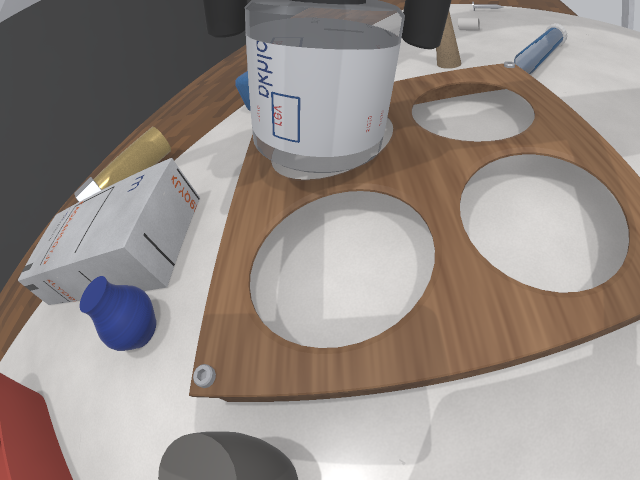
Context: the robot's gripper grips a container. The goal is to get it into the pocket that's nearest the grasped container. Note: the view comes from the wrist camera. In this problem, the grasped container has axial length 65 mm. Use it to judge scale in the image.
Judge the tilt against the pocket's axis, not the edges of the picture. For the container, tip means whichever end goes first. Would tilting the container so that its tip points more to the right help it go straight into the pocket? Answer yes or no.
yes
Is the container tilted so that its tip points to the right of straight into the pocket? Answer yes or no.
no
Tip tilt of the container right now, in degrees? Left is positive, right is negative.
+20°
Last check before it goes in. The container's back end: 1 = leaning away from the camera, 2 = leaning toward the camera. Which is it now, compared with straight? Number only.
2
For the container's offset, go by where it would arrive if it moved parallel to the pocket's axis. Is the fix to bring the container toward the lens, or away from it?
Away from the lens, 15.7 mm.
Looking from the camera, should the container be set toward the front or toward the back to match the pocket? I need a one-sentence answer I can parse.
It should be set toward the back.
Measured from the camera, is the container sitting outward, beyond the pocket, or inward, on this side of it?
Inward
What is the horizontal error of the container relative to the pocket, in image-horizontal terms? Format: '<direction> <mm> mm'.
left 4.7 mm
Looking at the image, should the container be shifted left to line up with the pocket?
No
